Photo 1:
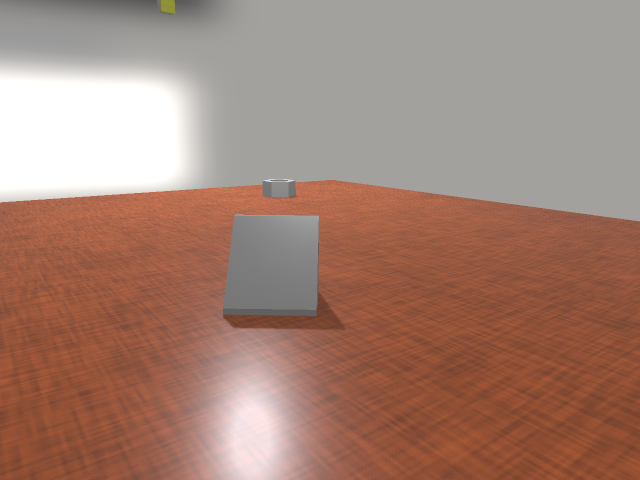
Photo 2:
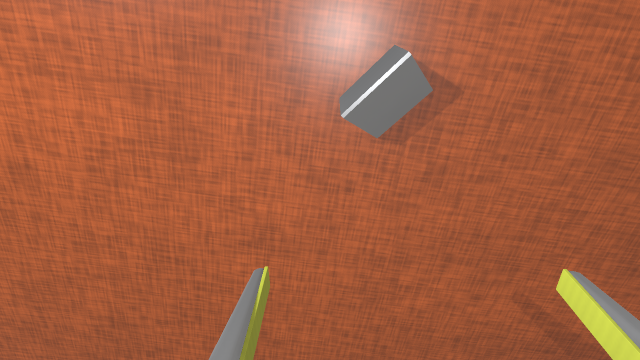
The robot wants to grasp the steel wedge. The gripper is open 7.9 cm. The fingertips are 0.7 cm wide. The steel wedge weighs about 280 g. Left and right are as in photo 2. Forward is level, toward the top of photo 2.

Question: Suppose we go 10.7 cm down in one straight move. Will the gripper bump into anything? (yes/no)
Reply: no
